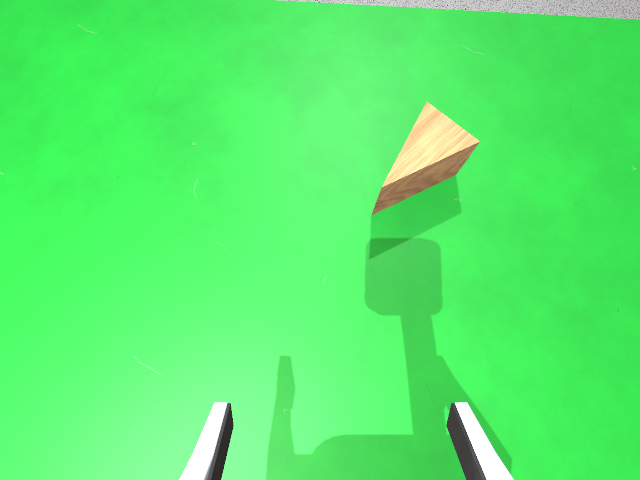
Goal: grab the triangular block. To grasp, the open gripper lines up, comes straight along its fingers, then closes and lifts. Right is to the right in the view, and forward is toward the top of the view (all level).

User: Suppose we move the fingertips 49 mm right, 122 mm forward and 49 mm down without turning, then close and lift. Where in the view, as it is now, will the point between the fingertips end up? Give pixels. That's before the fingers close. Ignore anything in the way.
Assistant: (409, 188)

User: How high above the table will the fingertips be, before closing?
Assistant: 49 mm

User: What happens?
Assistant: The fingers miss it, and close on air.
